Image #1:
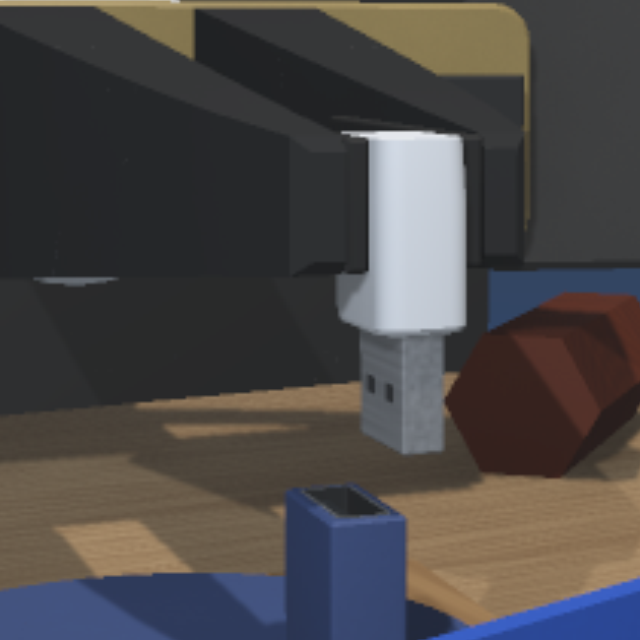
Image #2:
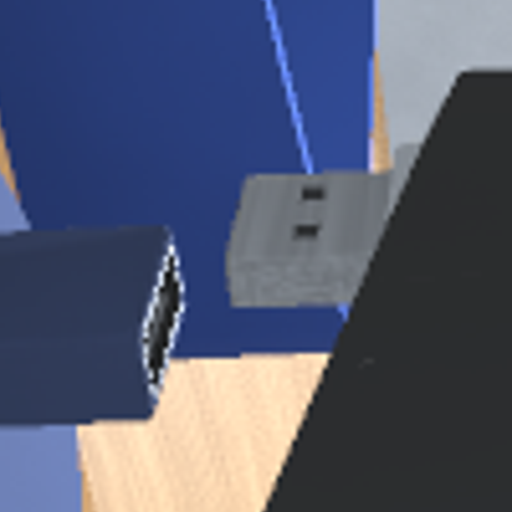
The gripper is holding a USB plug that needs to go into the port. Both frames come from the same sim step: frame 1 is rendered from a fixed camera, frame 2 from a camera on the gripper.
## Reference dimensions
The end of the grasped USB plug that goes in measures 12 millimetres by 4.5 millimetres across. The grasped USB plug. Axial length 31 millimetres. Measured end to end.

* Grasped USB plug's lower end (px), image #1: [401, 442]
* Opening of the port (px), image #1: [344, 501]
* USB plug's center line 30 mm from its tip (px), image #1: [399, 144]
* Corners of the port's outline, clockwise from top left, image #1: [302, 490], [347, 486], [388, 513], [341, 518]
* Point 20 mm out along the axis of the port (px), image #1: [344, 306]
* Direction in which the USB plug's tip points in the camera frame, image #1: [0.00, 0.99, 0.11]
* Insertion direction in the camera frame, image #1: [-0.01, 0.99, 0.11]
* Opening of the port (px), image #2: [162, 319]
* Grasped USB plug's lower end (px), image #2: [238, 240]
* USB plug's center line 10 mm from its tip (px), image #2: [369, 235]
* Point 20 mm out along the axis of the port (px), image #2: [423, 306]
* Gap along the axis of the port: 6.2 mm
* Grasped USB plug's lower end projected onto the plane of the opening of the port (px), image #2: [157, 244]
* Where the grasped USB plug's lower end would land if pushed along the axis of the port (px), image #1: [401, 502]

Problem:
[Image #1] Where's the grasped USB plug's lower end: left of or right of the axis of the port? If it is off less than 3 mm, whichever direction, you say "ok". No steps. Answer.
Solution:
Right

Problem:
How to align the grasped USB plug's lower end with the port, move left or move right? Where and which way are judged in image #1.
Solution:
Left

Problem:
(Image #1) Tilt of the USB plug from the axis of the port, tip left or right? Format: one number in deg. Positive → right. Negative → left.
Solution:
0.5

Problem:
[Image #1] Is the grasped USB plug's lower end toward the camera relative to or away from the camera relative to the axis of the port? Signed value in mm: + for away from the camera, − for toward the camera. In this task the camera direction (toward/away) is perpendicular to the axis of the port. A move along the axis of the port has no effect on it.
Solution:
-0.6

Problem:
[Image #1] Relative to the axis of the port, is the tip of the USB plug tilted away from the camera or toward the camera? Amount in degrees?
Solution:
Toward, 0.2 degrees

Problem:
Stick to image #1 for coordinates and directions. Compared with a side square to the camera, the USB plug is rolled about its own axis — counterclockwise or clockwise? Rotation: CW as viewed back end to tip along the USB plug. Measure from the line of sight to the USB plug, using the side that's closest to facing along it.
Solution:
Counterclockwise
